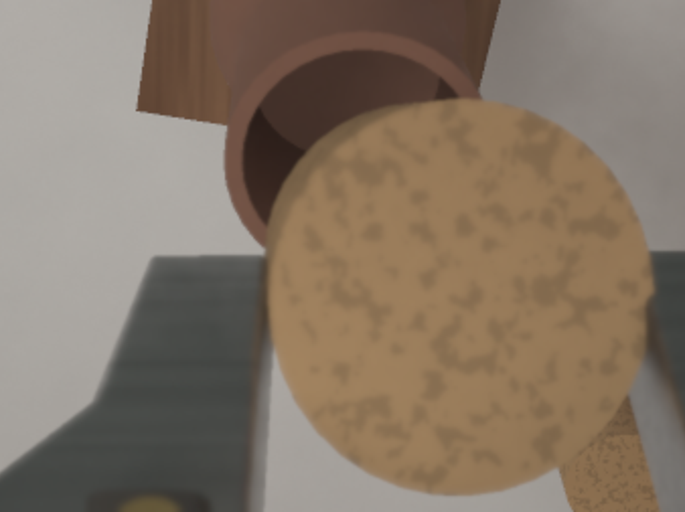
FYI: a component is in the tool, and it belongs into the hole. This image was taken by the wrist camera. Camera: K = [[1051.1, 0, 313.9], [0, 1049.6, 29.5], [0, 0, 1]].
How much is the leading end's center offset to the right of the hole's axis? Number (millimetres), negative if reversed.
1.1

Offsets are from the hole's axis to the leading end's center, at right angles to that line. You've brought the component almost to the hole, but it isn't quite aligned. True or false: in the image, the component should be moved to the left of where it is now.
True

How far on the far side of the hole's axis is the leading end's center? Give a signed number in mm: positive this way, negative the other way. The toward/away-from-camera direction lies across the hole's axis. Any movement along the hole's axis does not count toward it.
1.1

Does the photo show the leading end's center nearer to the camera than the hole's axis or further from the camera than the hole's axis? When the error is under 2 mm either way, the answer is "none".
none

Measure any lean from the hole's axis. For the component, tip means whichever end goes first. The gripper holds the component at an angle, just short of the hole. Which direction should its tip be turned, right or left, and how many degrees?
Right, 9 degrees

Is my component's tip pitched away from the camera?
Yes.

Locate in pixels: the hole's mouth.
(360, 162)

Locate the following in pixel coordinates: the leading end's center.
(383, 229)

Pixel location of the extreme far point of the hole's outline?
(378, 265)

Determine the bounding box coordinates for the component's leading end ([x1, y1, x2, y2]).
[280, 126, 484, 334]

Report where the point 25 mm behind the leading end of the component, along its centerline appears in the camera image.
(447, 281)

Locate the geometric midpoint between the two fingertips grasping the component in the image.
(445, 300)

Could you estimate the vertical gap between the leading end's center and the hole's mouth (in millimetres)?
13.7 mm

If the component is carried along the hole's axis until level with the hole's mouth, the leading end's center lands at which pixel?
(372, 169)
